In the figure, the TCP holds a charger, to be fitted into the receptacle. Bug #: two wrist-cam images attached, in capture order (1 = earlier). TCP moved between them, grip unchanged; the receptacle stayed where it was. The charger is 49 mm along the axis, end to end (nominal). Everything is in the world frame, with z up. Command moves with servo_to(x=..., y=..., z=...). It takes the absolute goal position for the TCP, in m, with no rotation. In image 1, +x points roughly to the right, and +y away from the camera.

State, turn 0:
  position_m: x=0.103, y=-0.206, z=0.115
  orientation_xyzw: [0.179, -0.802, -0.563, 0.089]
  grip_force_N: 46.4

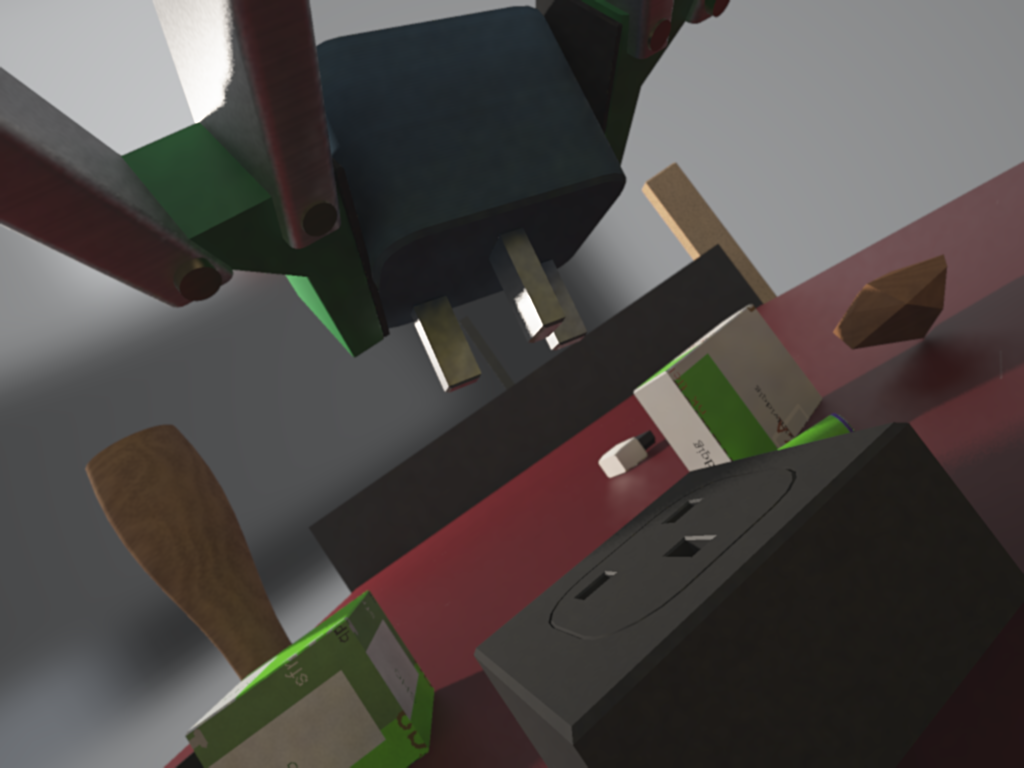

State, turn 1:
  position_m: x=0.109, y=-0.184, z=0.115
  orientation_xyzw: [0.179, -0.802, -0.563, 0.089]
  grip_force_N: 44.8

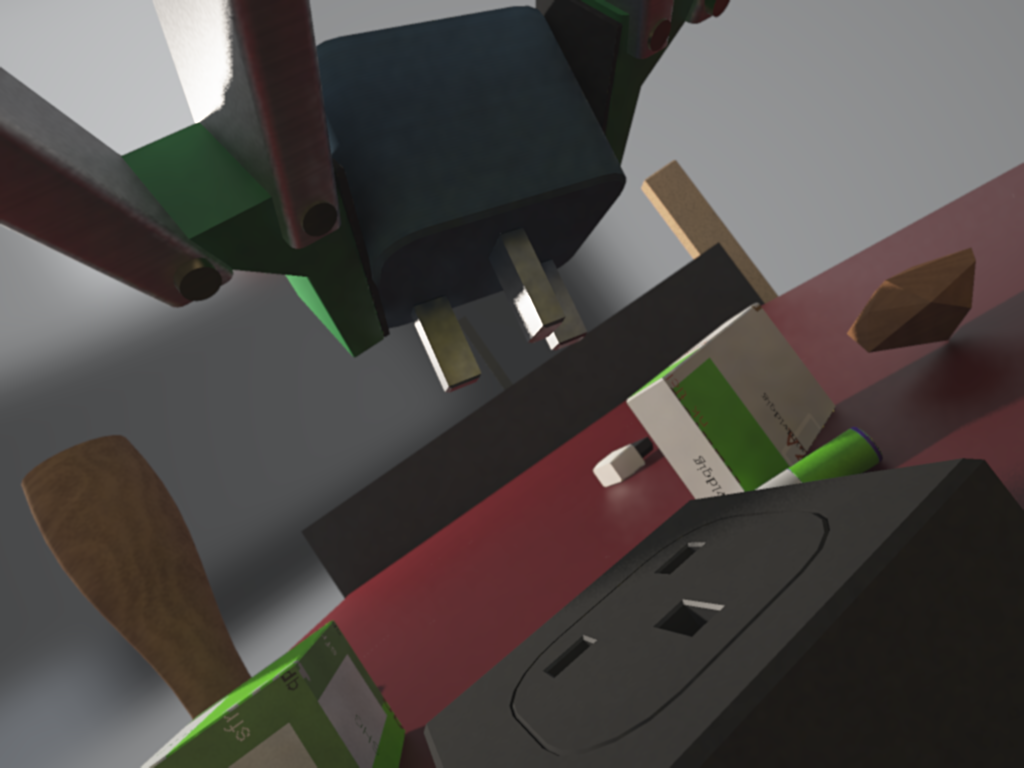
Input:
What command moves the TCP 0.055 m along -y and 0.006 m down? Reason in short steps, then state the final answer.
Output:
Now at x=0.109, y=-0.184, z=0.115
Move by x=0.000, y=-0.055, z=-0.006
x: 0.109 + 0.000 = 0.109
y: -0.184 - 0.055 = -0.239
z: 0.115 - 0.006 = 0.109
Final answer: servo_to(x=0.109, y=-0.239, z=0.109)
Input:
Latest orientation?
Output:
[0.179, -0.802, -0.563, 0.089]
